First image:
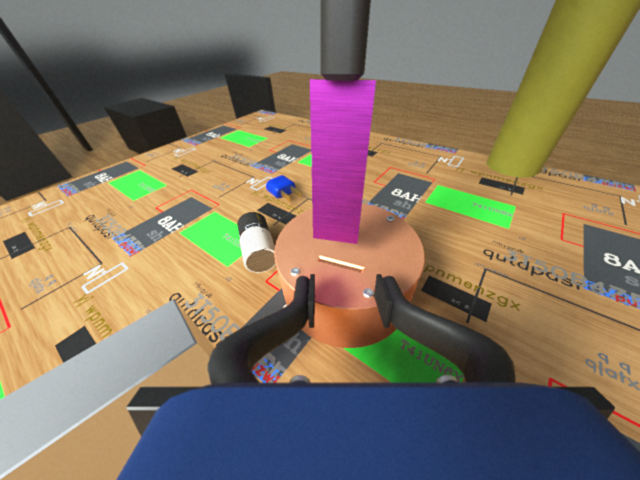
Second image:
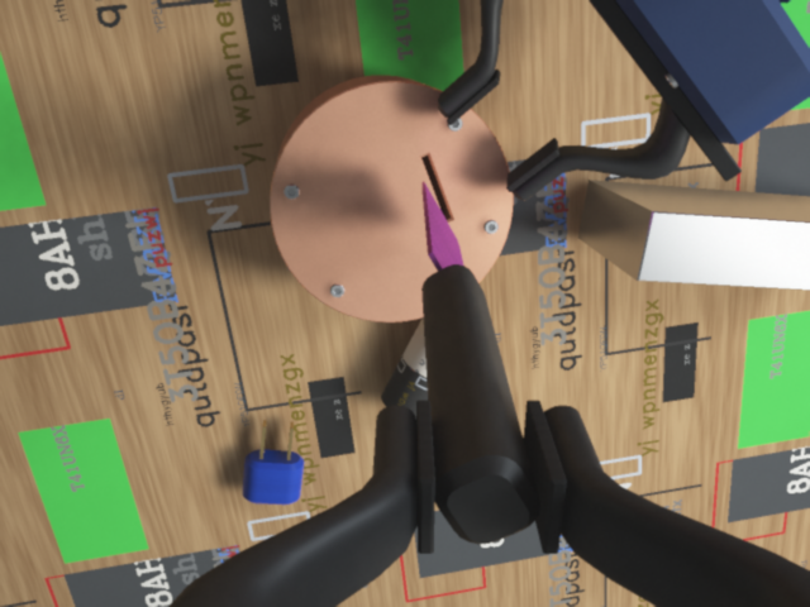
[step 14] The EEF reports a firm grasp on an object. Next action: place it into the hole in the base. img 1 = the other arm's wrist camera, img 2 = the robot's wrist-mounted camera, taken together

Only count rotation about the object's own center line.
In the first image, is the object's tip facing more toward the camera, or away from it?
away

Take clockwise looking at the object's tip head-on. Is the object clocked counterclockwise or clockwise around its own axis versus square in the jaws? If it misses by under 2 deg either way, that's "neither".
clockwise

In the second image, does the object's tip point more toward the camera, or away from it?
away
